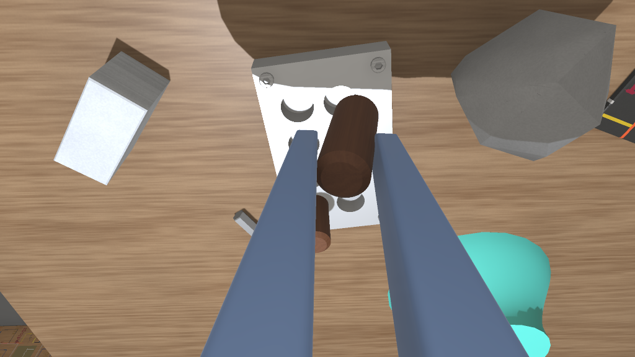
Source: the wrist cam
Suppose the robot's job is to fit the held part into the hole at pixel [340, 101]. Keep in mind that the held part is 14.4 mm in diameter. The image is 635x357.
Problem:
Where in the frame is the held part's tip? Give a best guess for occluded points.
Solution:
(356, 113)
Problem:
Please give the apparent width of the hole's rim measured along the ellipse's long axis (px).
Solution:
34
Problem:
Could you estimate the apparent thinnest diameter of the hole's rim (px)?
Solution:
31
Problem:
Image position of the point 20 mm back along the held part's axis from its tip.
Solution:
(349, 143)
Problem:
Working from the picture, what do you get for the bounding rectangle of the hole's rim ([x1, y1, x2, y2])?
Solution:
[323, 85, 357, 116]
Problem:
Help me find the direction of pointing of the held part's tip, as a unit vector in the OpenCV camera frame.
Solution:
[0.18, -0.57, 0.80]
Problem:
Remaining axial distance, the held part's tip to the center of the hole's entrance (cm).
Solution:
4.11 cm
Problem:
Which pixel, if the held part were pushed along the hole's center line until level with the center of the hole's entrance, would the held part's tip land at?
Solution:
(346, 68)
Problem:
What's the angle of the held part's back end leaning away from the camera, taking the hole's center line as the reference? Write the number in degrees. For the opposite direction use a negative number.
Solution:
-3
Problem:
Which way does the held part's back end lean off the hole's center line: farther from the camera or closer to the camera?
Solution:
closer
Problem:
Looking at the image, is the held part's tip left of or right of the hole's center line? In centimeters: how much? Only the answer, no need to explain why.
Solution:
0.52 cm right
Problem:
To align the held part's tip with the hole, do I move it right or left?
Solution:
left
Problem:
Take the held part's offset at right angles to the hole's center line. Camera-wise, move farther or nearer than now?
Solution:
Farther
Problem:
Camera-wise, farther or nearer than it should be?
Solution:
Nearer
